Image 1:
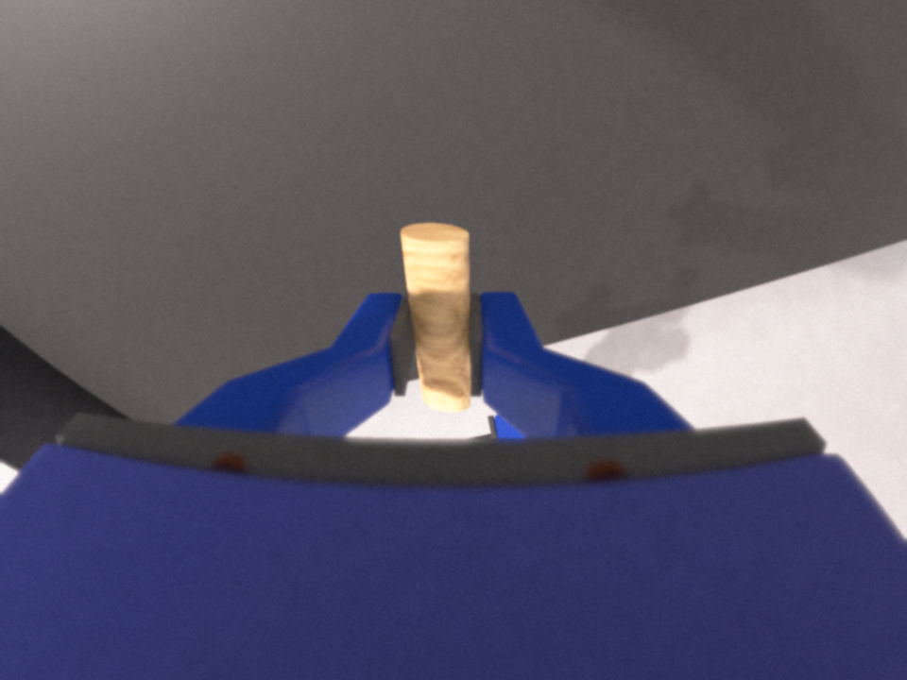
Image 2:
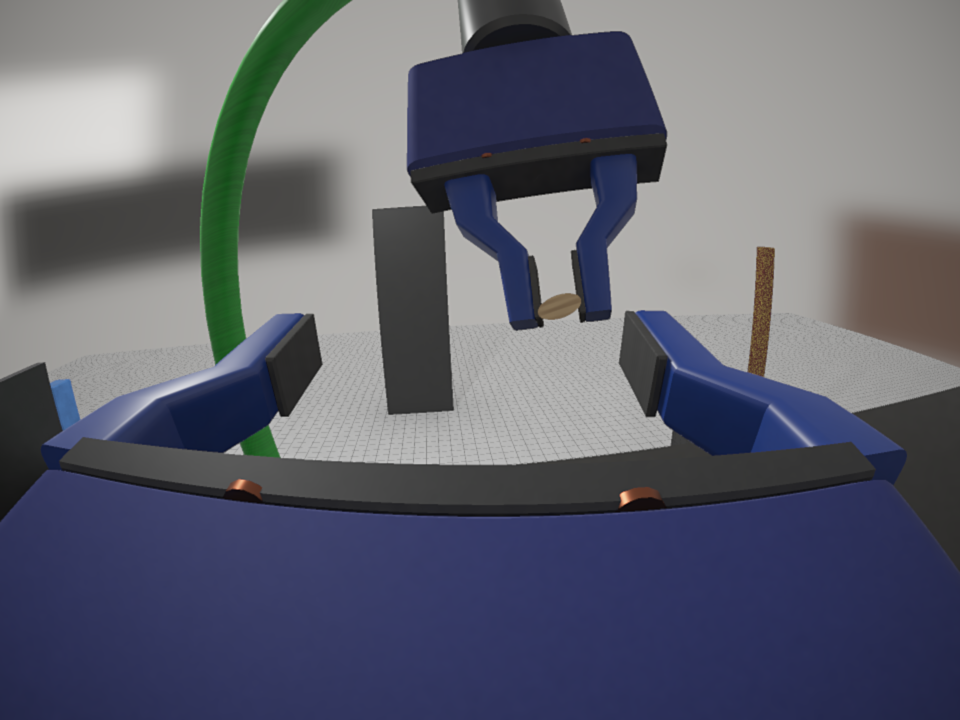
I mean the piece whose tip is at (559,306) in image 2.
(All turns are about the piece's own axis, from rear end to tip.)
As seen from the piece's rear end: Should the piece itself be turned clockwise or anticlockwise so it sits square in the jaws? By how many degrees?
Anticlockwise, 12.7 degrees
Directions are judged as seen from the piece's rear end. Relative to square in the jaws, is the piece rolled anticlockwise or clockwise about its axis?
Clockwise
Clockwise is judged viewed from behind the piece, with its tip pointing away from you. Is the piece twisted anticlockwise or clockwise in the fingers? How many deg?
Clockwise, 12.7 degrees
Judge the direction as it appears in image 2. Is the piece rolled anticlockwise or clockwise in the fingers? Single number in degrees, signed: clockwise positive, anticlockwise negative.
-12.7
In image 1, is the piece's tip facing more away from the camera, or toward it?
Away
